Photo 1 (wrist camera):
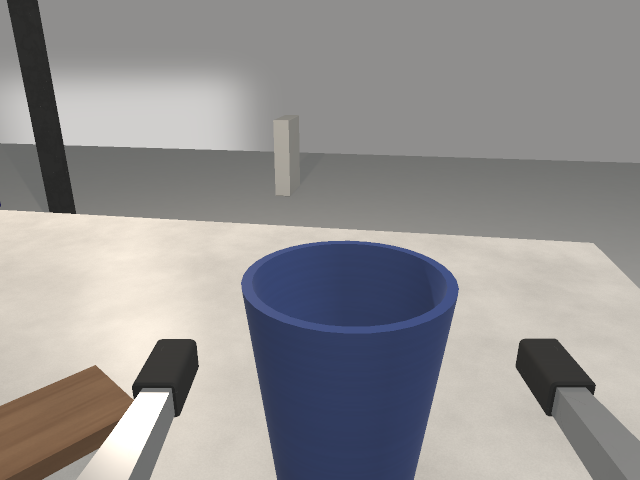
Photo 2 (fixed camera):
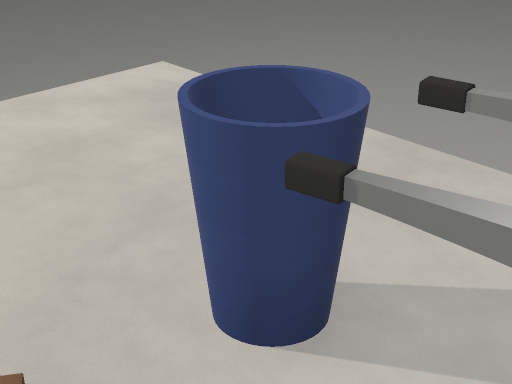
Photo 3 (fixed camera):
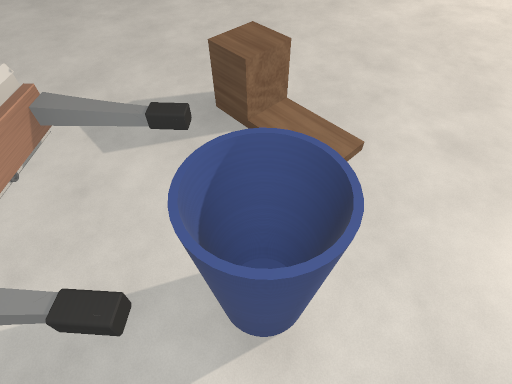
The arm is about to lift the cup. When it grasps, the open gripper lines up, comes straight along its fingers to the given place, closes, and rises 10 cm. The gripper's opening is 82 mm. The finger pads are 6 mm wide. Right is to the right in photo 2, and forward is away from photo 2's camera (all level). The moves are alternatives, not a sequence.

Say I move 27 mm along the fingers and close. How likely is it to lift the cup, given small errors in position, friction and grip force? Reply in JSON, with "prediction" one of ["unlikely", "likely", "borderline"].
{"prediction": "likely"}

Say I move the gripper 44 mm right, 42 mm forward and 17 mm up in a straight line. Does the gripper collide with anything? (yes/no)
no

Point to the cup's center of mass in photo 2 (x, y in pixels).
(272, 213)
